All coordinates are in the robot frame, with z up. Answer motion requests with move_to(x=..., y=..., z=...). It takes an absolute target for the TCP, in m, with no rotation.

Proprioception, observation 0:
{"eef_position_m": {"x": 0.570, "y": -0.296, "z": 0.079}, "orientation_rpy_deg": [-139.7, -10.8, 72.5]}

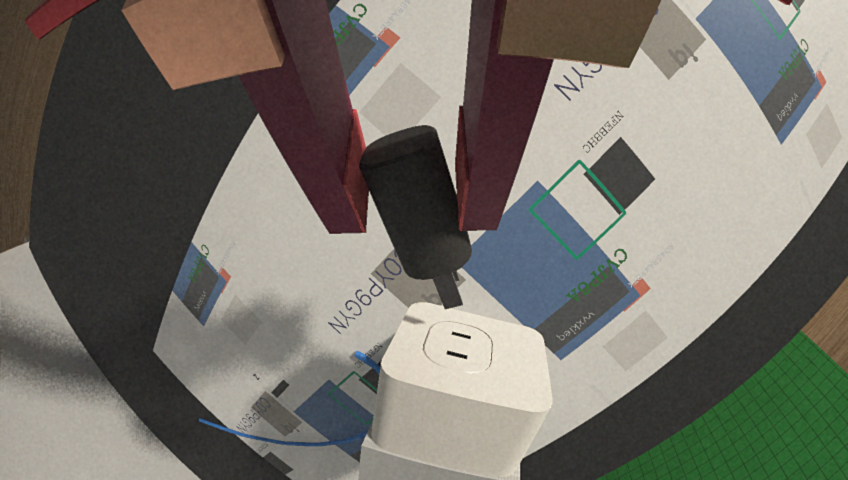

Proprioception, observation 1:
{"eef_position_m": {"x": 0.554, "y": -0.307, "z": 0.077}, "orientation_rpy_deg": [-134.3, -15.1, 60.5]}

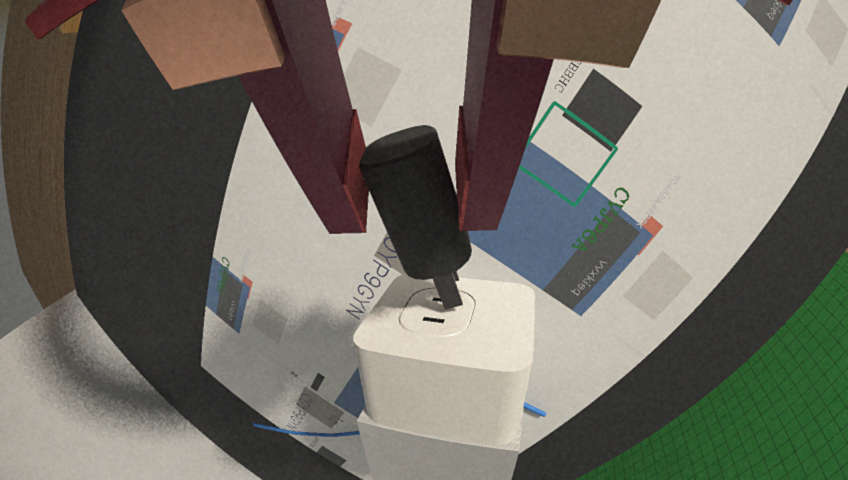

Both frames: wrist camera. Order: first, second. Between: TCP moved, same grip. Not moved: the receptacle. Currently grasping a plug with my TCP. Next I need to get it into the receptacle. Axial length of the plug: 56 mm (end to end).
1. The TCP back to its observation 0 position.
move_to(x=0.570, y=-0.296, z=0.079)
